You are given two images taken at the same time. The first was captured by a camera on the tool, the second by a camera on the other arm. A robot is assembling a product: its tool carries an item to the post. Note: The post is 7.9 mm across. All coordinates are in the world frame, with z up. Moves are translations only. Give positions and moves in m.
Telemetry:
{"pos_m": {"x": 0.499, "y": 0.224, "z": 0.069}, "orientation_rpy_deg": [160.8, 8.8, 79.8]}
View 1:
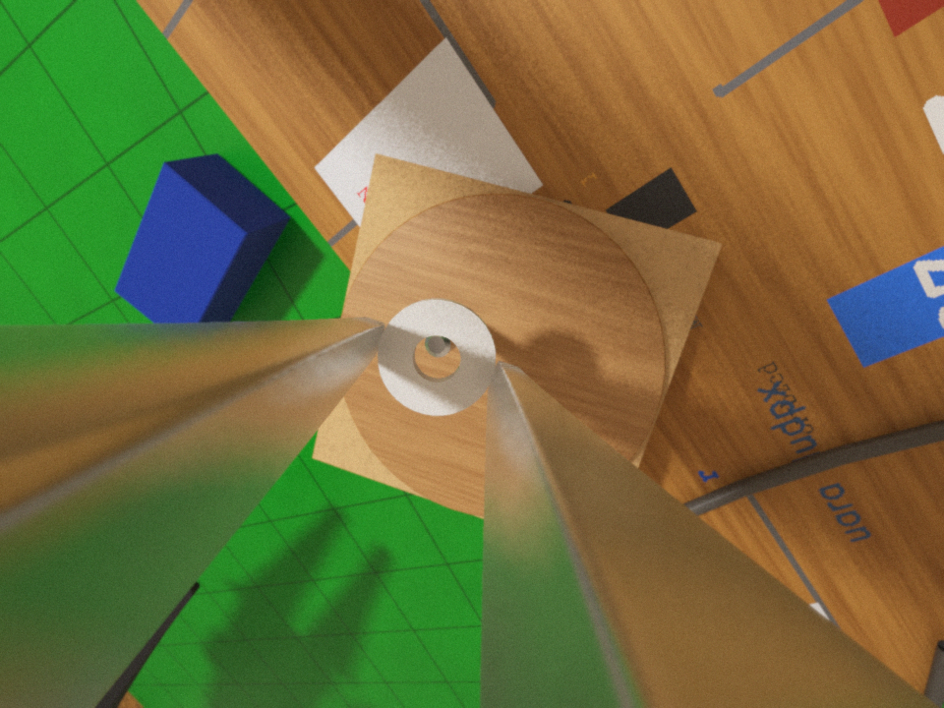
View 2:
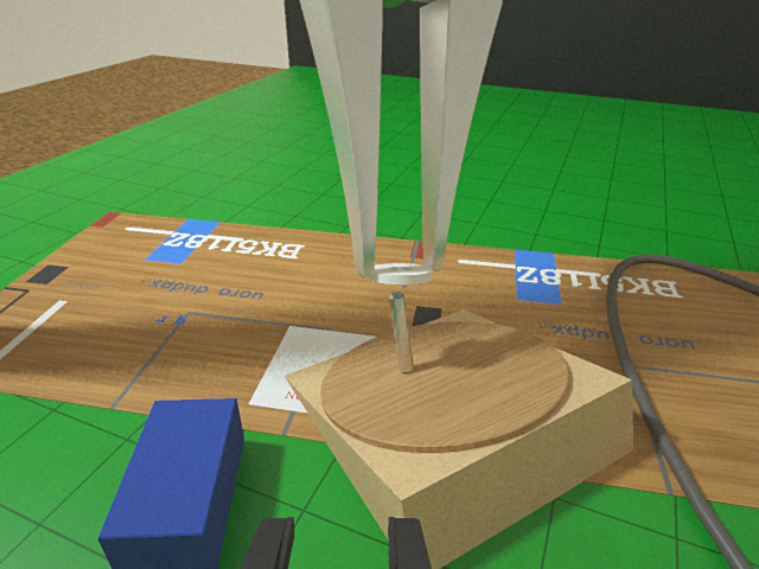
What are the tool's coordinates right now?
{"x": 0.499, "y": 0.224, "z": 0.069}
